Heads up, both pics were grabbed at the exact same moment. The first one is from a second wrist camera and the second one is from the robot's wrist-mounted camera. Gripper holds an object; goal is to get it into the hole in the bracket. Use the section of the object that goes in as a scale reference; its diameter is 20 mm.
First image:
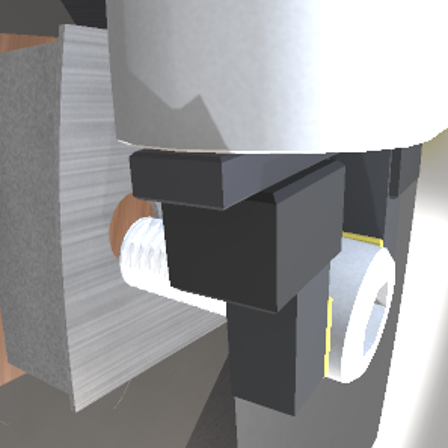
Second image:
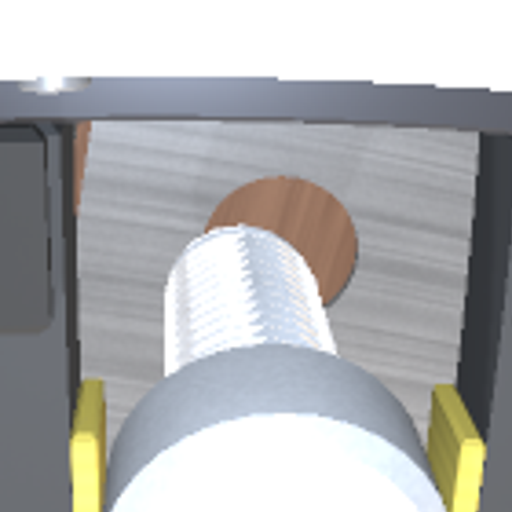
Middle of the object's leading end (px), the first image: [141, 251]
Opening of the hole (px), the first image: [135, 227]
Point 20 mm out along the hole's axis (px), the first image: [192, 239]
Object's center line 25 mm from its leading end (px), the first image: [218, 272]
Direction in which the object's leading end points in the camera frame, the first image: [-0.89, -0.30, 0.36]
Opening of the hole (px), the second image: [280, 251]
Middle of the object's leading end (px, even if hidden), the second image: [240, 293]
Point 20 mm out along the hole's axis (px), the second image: [293, 302]
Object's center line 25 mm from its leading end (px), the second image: [251, 376]
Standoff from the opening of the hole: 7 mm
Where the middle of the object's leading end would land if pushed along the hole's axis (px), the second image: [237, 277]
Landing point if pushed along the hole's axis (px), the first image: [123, 247]
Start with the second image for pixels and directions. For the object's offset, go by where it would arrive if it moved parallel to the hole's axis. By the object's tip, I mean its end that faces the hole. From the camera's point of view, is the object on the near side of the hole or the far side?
The far side.
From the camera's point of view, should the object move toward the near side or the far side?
Toward the near side.
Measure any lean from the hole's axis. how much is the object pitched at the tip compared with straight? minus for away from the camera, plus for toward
+2°
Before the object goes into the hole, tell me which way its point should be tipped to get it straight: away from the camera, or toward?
Away
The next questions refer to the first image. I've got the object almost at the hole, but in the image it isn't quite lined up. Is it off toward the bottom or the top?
bottom
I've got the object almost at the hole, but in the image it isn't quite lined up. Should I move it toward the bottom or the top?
top
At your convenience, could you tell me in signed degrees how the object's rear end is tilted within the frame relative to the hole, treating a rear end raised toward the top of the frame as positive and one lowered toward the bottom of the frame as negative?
-2°
